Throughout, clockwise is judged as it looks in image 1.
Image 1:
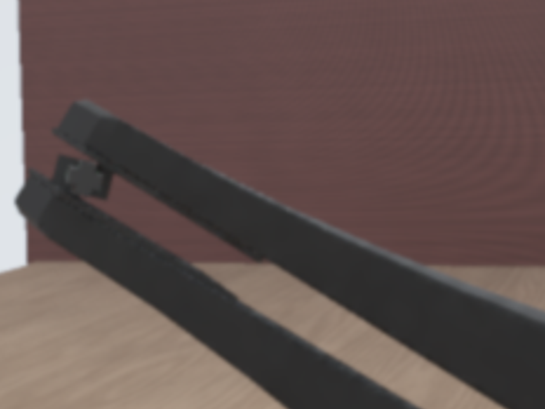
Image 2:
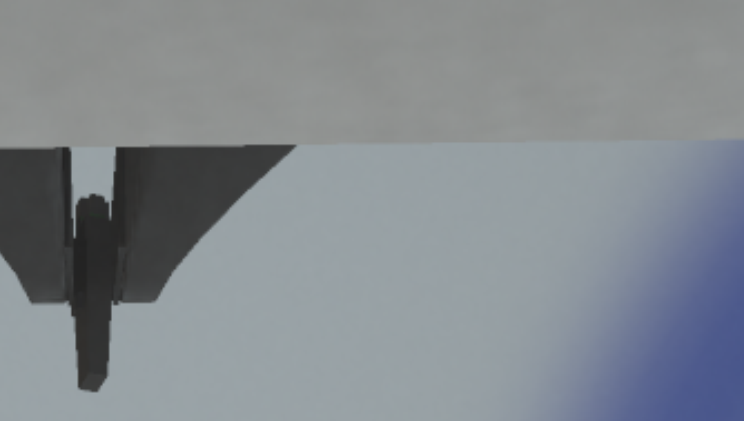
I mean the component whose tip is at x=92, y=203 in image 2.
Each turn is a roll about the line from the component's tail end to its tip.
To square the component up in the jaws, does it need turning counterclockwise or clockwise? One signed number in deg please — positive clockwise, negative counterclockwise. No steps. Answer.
17
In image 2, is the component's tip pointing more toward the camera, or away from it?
away
